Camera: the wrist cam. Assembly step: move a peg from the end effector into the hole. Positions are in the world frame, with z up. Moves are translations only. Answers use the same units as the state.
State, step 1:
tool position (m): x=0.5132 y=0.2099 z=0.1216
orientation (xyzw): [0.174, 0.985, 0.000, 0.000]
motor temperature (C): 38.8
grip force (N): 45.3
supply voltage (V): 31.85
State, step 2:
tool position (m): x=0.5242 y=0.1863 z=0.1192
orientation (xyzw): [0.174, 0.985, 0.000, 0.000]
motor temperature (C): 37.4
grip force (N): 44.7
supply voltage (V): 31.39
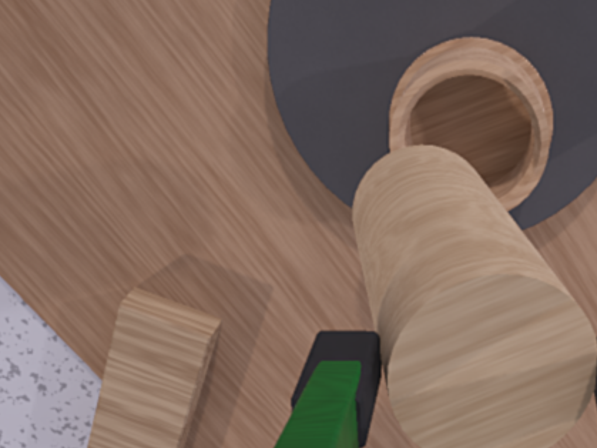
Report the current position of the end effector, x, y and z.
x=0.5242 y=0.1863 z=0.1192

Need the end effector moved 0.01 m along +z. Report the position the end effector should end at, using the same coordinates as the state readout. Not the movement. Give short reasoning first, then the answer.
Now at x=0.5242 y=0.1863 z=0.1192
Move by x=0.0000 y=0.0000 z=0.0100
x: 0.5242 + 0.0000 = 0.5242
y: 0.1863 + 0.0000 = 0.1863
z: 0.1192 + 0.0100 = 0.1292
Answer: x=0.5242 y=0.1863 z=0.1292
